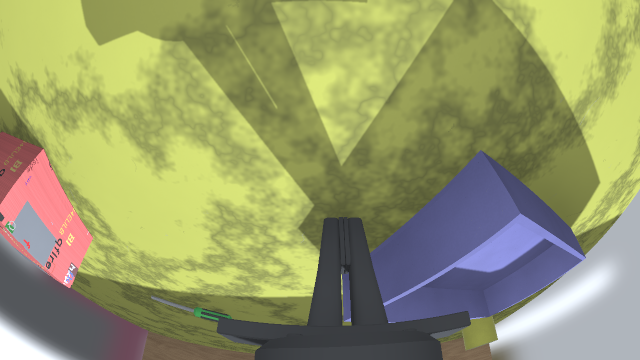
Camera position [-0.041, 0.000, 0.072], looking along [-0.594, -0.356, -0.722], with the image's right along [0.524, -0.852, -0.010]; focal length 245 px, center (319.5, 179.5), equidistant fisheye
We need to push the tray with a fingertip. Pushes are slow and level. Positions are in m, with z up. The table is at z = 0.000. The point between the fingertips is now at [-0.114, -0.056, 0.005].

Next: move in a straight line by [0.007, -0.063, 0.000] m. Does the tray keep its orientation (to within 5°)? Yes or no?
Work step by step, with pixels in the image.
The push goes from [342, 222] to [434, 247].
In the image, it goes mostly right.
The center of mass is at [488, 265]. Projected to the push's height, it's at [486, 259].
The push's line passes through the center of mass.
Pushing right, through the center of mass, slides it with almost no turn.
Answer: Yes

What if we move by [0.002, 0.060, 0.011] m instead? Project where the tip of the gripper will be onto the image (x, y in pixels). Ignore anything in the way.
[207, 189]

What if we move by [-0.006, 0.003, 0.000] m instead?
[330, 227]

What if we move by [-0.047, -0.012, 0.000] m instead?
[313, 266]
